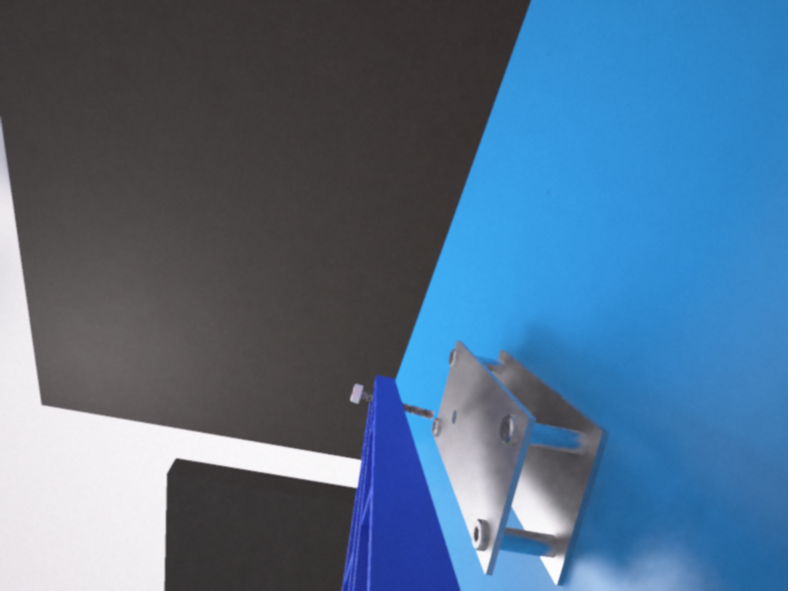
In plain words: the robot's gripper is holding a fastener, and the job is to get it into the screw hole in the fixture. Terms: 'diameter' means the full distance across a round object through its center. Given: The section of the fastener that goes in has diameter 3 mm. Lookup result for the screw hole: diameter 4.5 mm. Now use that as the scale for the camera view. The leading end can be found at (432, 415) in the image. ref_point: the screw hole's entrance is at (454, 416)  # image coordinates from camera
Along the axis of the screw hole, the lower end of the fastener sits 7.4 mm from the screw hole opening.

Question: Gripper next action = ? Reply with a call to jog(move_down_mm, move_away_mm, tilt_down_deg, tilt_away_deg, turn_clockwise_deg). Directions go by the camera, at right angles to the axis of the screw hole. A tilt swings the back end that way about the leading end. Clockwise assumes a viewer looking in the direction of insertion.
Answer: jog(-0.8, 0.7, 5, -5, 0)
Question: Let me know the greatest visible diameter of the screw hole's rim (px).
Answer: 14 px
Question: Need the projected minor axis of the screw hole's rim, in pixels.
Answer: 4 px
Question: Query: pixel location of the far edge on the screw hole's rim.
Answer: (452, 416)
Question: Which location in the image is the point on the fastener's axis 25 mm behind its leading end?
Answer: (357, 393)
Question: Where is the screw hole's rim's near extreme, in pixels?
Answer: (456, 417)
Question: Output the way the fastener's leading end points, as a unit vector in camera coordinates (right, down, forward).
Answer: [0.96, 0.28, 0.00]
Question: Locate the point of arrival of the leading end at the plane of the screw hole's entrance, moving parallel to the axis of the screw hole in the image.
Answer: (454, 419)
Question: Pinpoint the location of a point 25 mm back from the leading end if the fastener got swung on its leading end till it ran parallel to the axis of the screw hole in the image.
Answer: (356, 401)
